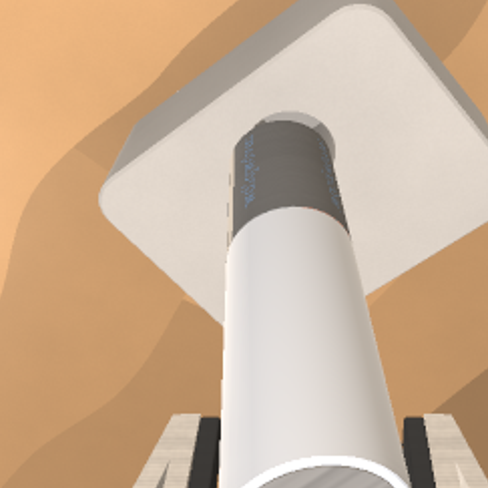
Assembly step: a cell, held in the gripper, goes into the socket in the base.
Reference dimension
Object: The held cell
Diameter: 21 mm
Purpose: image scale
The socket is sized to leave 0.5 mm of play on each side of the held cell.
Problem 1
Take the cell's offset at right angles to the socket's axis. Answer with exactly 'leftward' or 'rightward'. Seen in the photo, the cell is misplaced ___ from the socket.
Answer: leftward
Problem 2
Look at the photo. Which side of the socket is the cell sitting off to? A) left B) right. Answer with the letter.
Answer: A
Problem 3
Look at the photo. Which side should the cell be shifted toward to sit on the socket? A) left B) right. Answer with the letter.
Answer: B
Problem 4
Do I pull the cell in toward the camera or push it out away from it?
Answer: Push it out away from the camera, 9.5 mm.
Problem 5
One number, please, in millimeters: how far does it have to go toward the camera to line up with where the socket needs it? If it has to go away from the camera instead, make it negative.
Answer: -9.5 mm
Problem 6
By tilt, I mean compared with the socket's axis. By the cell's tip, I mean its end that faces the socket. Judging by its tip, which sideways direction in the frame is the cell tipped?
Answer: Left
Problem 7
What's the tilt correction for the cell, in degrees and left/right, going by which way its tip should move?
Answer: 6° right
